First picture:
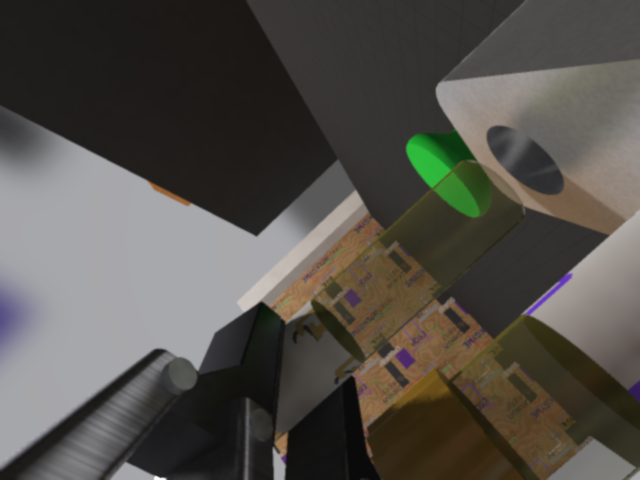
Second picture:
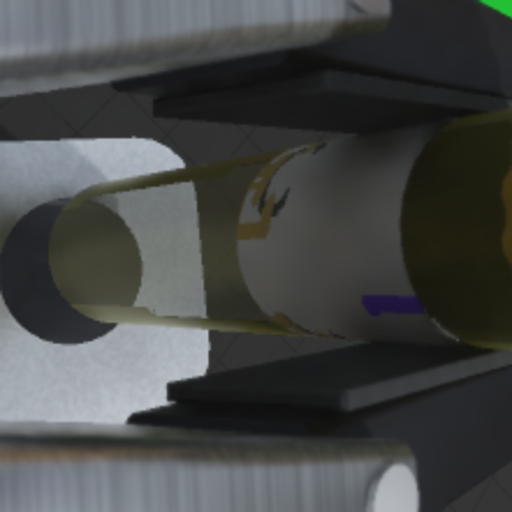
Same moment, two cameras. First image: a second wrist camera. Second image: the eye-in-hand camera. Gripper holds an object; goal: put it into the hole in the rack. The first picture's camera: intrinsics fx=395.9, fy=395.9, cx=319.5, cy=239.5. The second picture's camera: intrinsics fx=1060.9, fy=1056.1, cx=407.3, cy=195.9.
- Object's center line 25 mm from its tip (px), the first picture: [406, 267]
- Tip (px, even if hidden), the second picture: [115, 251]
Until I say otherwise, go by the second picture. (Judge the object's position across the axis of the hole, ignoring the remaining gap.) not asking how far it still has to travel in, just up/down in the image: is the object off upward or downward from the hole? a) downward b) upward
b
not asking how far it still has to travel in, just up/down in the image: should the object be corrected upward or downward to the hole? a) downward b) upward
a
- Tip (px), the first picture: [493, 188]
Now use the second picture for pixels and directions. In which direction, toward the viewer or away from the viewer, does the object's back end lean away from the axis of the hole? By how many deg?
0.4° away
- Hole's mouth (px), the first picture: [522, 161]
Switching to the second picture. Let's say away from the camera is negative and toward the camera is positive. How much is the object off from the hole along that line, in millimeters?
-2.8 mm
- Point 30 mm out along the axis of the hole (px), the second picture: [180, 268]
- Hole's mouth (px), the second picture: [73, 270]
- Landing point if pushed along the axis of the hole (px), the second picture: [93, 253]
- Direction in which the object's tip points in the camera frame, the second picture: [-0.63, 0.06, 0.77]
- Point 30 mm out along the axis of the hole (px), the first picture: [413, 261]
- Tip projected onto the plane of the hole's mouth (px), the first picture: [517, 166]
